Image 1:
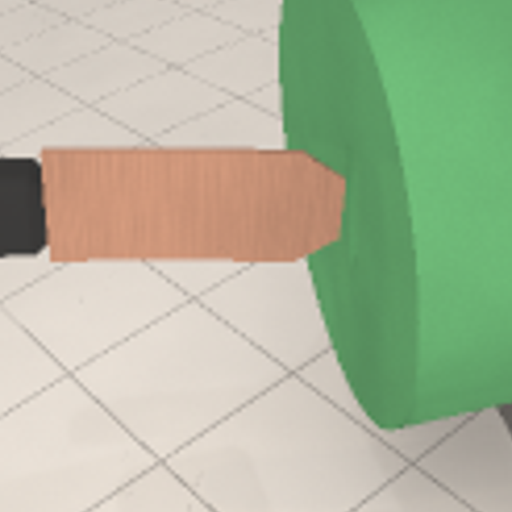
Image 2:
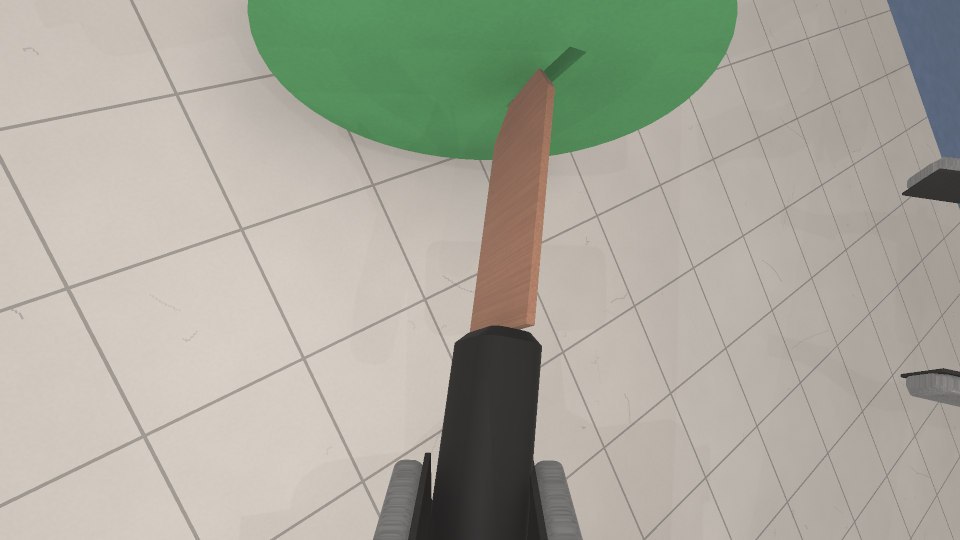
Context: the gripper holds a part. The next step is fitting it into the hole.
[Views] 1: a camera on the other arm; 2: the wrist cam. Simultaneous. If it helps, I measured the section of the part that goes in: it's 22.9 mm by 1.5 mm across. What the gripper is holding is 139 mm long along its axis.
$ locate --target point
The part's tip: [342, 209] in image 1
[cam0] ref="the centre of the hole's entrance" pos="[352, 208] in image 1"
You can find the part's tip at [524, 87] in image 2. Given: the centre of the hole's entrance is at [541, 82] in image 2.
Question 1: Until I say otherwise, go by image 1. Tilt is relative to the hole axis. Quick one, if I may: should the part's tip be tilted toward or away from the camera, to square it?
Away
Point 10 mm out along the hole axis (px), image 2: [541, 126]
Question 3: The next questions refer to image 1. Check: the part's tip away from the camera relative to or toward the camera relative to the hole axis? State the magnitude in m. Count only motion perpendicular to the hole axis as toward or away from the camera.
Away, 0.004 m
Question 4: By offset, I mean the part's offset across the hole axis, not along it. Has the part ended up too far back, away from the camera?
Yes
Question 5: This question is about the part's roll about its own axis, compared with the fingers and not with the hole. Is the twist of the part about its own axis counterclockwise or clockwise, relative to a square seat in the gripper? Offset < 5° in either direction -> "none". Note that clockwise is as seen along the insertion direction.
Clockwise
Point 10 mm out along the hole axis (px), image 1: [297, 218]
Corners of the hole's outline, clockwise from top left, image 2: [505, 106], [570, 46], [586, 52], [519, 110]
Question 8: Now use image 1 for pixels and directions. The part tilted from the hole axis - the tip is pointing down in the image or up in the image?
Down
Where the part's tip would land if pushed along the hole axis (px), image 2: [524, 83]
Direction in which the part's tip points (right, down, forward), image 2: [0.12, -0.94, 0.32]
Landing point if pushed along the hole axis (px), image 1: [347, 208]
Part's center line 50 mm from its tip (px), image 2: [499, 315]
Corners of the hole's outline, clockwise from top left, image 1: [348, 141], [354, 152], [355, 269], [349, 257]
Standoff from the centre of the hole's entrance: 0.001 m
